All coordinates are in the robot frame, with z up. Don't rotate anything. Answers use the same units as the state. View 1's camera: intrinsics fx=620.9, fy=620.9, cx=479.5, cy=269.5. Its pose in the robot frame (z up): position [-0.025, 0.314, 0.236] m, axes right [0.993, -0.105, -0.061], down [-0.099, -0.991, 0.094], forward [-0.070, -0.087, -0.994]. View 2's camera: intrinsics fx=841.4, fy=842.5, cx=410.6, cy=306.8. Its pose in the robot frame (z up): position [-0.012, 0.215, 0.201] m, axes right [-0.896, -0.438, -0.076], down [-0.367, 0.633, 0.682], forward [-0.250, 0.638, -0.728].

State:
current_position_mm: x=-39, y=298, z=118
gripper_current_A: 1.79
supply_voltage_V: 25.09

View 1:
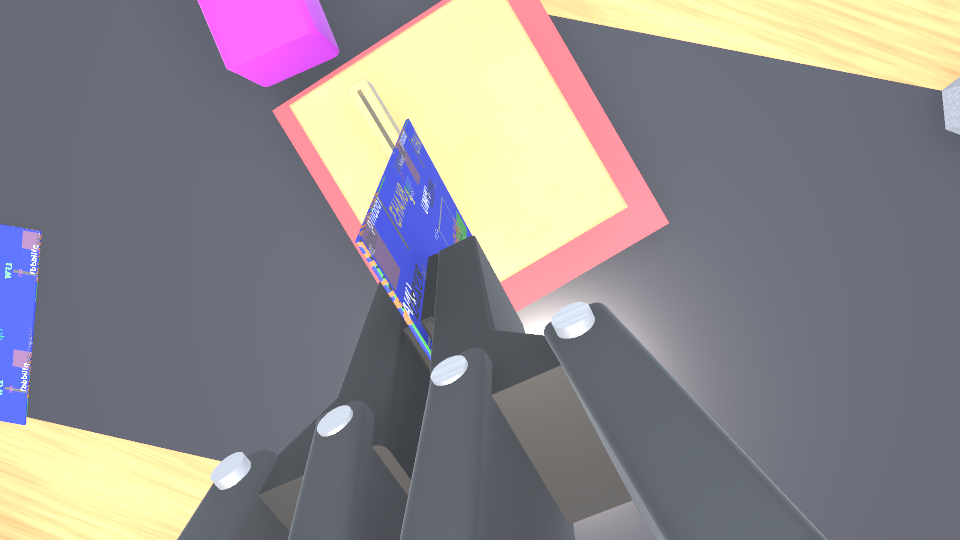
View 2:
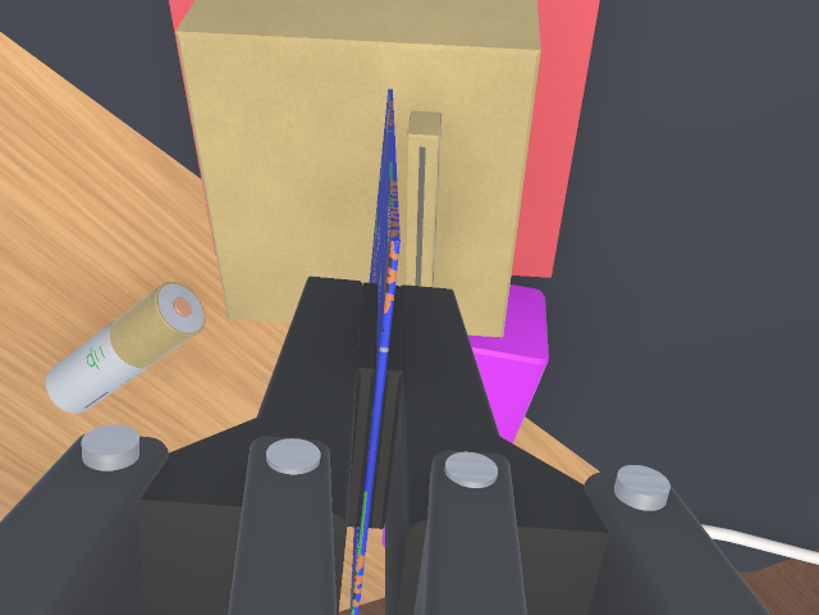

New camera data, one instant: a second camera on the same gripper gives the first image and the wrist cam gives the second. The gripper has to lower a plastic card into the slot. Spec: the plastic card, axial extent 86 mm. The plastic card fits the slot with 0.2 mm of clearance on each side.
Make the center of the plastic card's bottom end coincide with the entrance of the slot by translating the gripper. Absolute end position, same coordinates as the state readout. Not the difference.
x=-54, y=311, z=103

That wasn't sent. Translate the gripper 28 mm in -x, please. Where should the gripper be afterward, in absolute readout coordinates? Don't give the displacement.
x=-67, y=298, z=118

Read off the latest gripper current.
1.79 A
